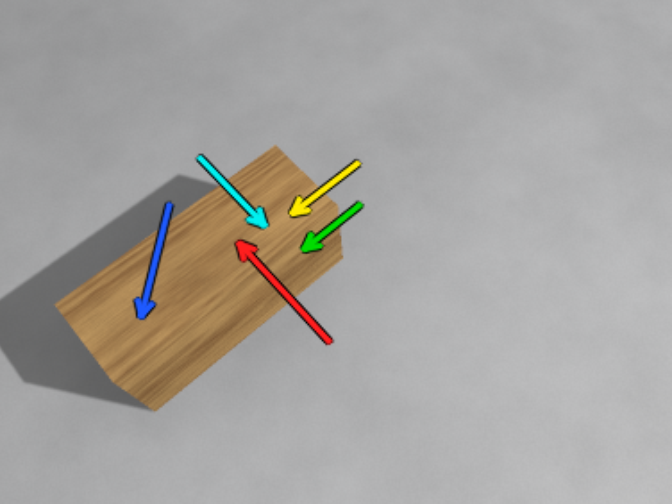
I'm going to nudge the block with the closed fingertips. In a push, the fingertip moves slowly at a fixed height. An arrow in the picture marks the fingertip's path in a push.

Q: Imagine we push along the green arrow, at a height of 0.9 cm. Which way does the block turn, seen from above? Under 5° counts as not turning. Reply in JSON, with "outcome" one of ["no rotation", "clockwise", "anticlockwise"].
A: {"outcome": "no rotation"}
